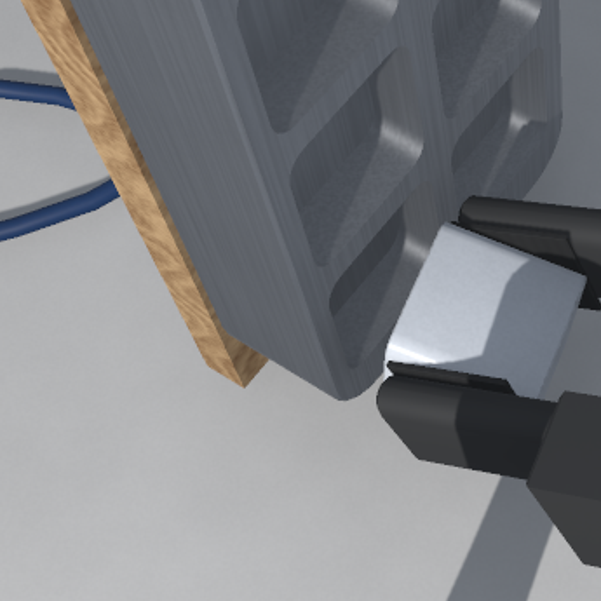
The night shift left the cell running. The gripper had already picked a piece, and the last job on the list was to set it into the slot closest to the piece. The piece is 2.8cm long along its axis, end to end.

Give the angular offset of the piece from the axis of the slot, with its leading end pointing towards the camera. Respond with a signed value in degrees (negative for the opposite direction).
14
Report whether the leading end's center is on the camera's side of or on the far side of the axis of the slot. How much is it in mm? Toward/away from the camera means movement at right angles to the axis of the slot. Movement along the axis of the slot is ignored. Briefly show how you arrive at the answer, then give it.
Leading end at (412, 315), slot at (389, 276)
Gap along the axis ≈ 7.0 mm
Pushed straight in, it lands at (382, 297)
Its miss has a component of 4.2 px away from the camera
Scale that way ≈ 2.13 px/mm
Offset = 4.2 / 2.13 = 2.0 mm
Final answer: Far side, 2.0 mm
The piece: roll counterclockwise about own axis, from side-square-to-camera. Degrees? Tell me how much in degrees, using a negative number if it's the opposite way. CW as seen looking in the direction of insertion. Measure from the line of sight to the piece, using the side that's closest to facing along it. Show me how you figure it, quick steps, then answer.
Across its leading end, its midline runs from (382, 382) to (441, 252)
Square to the camera, that would run from (385, 388) to (440, 242)
So it's rolled about 25° clockwise
Final answer: -25
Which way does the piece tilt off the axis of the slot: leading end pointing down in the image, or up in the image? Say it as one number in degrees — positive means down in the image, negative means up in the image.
9
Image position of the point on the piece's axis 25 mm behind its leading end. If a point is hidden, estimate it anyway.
(538, 363)
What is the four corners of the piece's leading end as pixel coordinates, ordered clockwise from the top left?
(446, 213), (437, 286), (381, 412), (384, 348)
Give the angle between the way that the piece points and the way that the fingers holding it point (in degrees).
27°
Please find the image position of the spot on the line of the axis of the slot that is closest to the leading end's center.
(420, 294)
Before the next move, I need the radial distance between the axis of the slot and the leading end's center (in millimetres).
4.5 mm
